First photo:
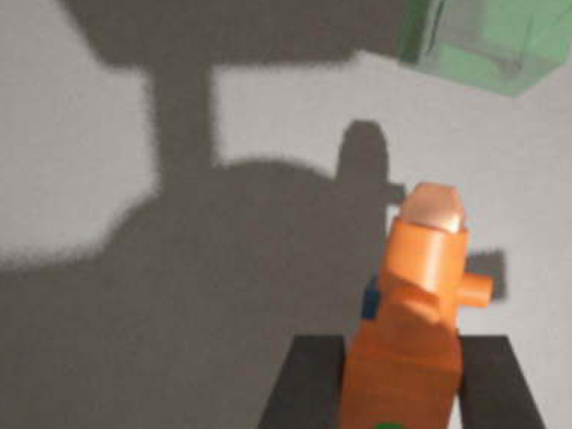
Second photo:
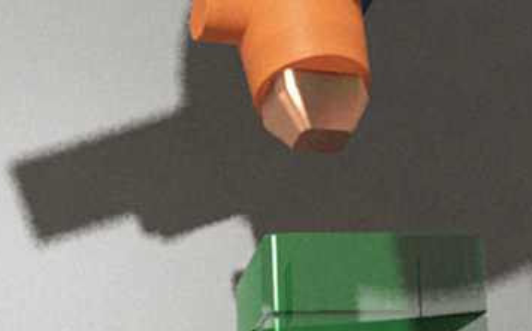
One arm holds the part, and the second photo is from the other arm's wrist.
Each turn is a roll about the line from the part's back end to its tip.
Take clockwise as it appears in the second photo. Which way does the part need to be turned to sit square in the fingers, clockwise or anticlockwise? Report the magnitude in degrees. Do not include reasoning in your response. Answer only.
anticlockwise, 6.1 deg

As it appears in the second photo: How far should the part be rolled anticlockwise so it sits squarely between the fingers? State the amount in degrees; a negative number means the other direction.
6.1

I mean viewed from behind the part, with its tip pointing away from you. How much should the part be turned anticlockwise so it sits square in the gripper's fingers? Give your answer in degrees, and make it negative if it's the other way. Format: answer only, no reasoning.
-6.1
